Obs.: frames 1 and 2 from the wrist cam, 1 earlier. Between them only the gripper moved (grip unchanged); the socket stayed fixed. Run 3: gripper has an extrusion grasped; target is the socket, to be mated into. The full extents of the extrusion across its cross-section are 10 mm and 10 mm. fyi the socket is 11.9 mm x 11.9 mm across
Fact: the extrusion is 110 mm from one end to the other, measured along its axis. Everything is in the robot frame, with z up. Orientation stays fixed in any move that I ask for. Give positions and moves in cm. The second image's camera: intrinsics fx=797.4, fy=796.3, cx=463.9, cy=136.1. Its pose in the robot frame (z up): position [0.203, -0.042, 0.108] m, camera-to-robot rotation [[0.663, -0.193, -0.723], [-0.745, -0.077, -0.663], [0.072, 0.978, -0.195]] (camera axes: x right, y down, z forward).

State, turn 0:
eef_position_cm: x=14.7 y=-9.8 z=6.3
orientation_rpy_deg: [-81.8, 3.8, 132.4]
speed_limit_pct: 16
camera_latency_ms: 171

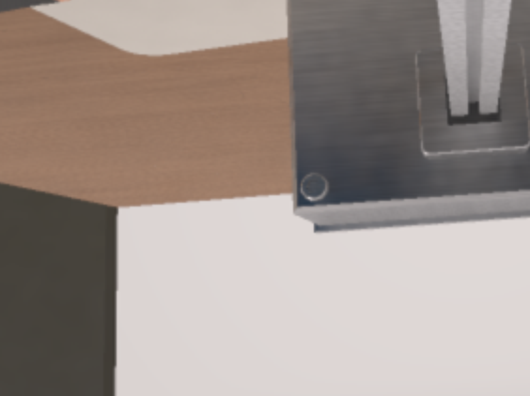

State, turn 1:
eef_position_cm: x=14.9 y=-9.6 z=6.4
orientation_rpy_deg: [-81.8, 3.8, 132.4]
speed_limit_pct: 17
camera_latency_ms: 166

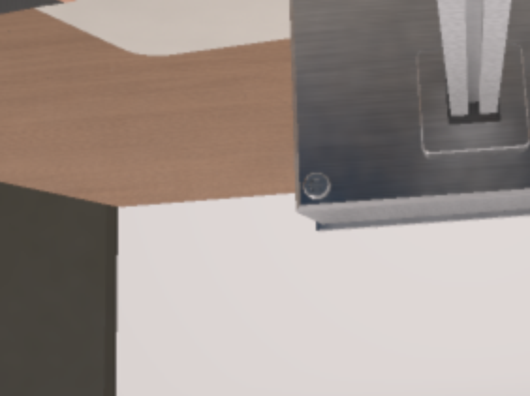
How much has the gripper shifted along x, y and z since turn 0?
x=0.2 y=0.2 z=0.1

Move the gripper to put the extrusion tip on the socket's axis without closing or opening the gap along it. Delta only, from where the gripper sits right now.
x=0.0 y=0.0 z=0.0

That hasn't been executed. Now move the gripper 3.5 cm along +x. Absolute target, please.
x=18.4 y=-9.6 z=6.4
